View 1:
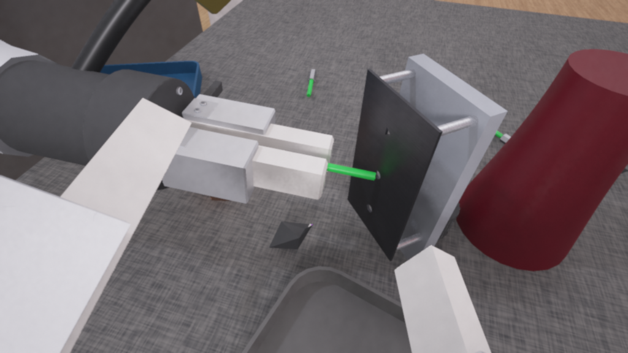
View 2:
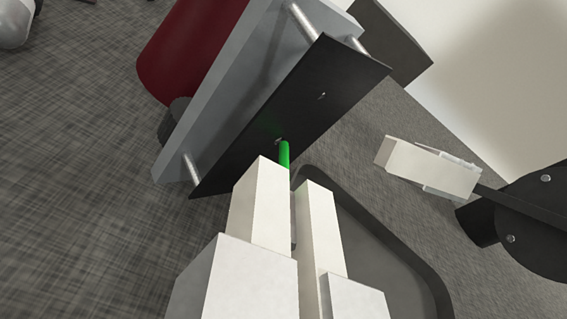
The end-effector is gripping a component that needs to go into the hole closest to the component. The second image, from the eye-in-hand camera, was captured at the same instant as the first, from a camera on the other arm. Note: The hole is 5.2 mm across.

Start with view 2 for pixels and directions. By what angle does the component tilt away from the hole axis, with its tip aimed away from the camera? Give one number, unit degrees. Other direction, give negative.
33

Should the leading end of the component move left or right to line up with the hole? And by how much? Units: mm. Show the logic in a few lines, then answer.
Tip at (283, 144), hole at (279, 141)
Gap along the axis ≈ 2.5 mm
Pushed straight in, it lands at (281, 140)
Its miss has a component of 2.6 px right
Scale that way ≈ 1.98 px/mm
Offset = 2.6 / 1.98 = 1.3 mm
Answer: 1.3 mm left

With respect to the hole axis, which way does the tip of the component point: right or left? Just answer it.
right

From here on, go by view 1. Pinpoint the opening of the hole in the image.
(377, 174)

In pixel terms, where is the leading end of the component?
(375, 176)

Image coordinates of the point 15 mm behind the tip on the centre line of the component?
(350, 171)

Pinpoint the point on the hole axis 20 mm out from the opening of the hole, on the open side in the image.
(348, 184)

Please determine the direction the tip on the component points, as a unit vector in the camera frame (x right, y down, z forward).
[0.98, 0.20, -0.08]

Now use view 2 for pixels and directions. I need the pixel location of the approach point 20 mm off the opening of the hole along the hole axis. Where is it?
(297, 174)

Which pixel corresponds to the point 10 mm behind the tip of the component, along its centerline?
(283, 157)

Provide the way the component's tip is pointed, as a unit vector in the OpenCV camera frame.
[0.00, -0.66, 0.75]

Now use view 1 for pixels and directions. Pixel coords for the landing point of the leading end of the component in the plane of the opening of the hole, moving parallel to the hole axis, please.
(378, 175)

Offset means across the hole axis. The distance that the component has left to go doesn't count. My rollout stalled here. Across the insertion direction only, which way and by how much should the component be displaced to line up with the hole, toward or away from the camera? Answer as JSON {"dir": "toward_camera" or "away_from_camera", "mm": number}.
{"dir": "away_from_camera", "mm": 1.3}
